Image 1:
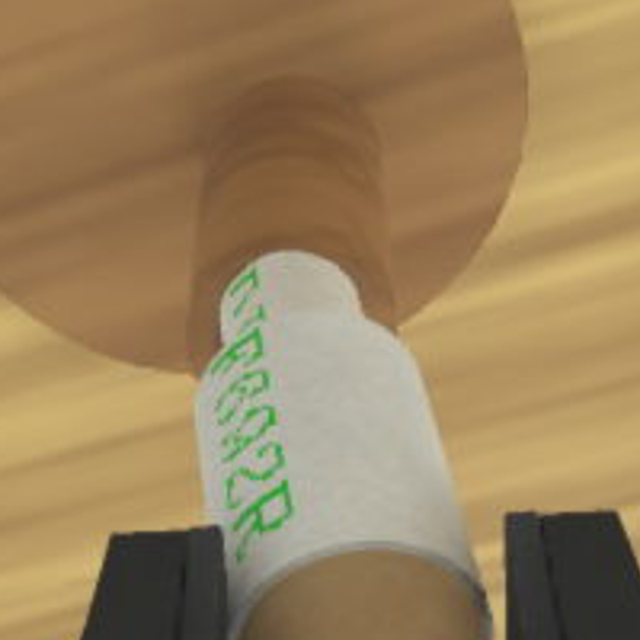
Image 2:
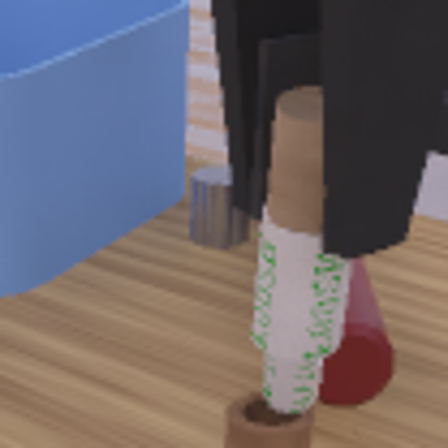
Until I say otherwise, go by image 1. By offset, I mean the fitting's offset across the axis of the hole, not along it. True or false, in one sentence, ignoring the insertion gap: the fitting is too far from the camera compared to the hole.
False, it is not too far from the camera.
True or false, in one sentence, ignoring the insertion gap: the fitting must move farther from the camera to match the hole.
True, it must move farther from the camera.
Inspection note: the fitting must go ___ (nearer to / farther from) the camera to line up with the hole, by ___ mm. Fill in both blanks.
Farther from, 4.1 mm
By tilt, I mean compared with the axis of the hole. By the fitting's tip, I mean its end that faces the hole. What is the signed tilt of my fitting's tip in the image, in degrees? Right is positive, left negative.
-7°
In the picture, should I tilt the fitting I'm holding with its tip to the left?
No
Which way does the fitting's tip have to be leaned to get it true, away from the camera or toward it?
Away
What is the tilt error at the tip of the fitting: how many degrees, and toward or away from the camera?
3° toward the camera
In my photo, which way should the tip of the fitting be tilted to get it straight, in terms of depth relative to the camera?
Away from the camera
